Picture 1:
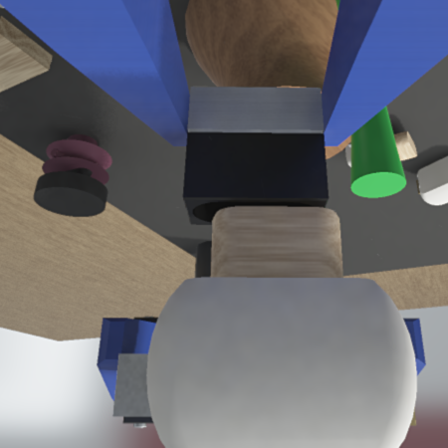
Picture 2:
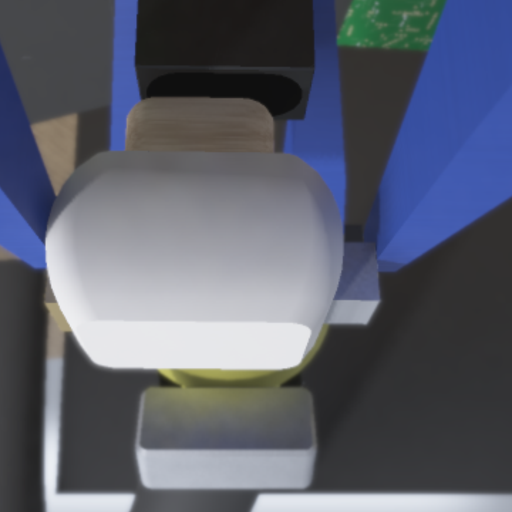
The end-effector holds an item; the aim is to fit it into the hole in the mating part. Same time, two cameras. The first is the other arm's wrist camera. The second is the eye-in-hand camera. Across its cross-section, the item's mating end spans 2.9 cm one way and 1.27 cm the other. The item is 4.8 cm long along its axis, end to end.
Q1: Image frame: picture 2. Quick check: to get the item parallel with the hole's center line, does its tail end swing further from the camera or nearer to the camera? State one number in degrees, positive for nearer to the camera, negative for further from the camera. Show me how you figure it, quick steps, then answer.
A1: If it were straight, the item would be seen about 57° from end-on
It's seen about 52° from end-on
Its tail end leans 57 - 52 = 5° nearer to the camera, so its tip points further from the camera
=> -5
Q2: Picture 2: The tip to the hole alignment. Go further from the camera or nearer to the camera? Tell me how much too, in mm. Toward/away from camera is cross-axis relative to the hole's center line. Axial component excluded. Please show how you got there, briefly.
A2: Picture 2: tip at (200, 117), hole at (224, 95)
Picture 1: tip at (276, 215), hole at (255, 213)
Let g be the gap along the axis, d the offset away from picture 2's camera, and s the offset to the right in picture 2
s ≈ -4.6 mm
In picture 2 it looks 4.2 mm out along the axis: 0.82 g + 0.57 d + 0.01 s = 4.2
In picture 1 it looks 0.4 mm out along the axis: 0.93 g - 0.37 d - 0.01 s = 0.4
Solving: g = 2.1 mm, d = 4.4 mm
=> 4.4 mm nearer
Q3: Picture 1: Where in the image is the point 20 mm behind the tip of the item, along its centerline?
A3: (277, 304)
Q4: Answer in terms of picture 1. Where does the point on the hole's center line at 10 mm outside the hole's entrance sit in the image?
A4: (255, 253)
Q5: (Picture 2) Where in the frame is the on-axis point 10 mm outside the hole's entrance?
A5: (224, 141)
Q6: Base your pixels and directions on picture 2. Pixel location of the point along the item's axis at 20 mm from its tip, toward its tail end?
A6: (198, 206)
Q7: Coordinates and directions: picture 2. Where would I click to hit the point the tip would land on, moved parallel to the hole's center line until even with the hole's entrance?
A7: (200, 108)
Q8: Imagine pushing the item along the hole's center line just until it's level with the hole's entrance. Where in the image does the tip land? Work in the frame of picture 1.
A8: (275, 206)
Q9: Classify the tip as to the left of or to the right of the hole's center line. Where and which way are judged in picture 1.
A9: Right
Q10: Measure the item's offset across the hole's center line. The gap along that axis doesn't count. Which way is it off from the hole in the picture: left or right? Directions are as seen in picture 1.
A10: Right
